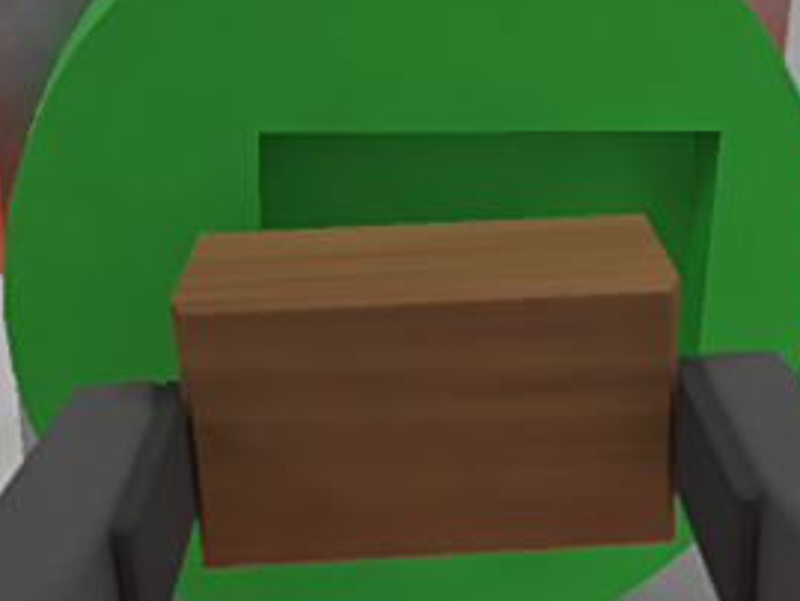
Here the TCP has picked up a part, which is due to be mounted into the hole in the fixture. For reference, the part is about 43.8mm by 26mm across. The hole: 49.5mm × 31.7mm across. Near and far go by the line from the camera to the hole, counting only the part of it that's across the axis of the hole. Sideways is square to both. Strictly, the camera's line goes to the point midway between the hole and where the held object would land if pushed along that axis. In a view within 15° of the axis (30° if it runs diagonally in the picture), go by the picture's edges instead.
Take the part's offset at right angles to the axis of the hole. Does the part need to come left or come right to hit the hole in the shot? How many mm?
Right, 9 mm
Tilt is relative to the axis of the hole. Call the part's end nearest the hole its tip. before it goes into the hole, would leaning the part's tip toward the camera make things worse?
no
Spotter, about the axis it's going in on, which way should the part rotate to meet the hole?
Clockwise
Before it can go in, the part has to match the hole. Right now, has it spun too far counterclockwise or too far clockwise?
counterclockwise
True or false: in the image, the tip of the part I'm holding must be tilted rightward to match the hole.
False
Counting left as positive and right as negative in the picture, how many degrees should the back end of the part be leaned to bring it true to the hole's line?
-8°
